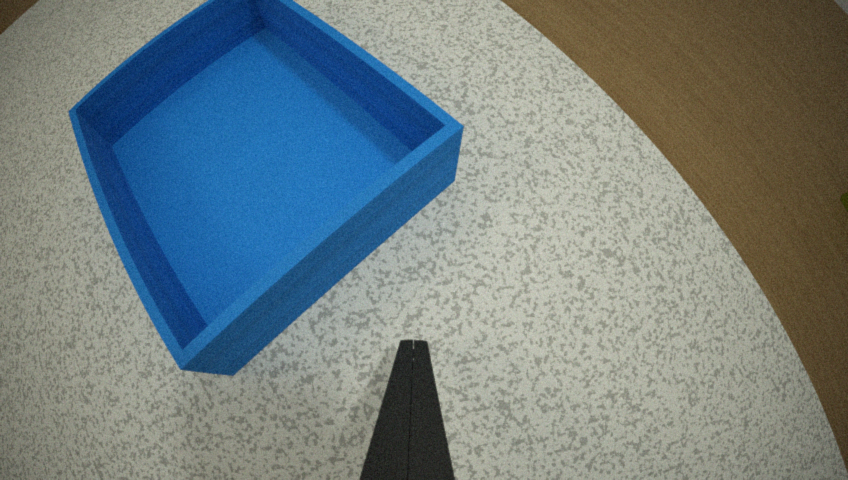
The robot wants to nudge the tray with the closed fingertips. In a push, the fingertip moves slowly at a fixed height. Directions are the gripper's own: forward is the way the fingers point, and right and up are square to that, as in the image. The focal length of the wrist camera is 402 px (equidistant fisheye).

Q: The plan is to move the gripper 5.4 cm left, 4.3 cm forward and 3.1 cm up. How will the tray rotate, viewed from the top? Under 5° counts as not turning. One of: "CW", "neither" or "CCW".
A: neither

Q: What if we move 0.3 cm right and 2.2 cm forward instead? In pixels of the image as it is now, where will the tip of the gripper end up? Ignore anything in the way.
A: (425, 297)

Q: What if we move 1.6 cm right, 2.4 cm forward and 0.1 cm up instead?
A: (461, 294)
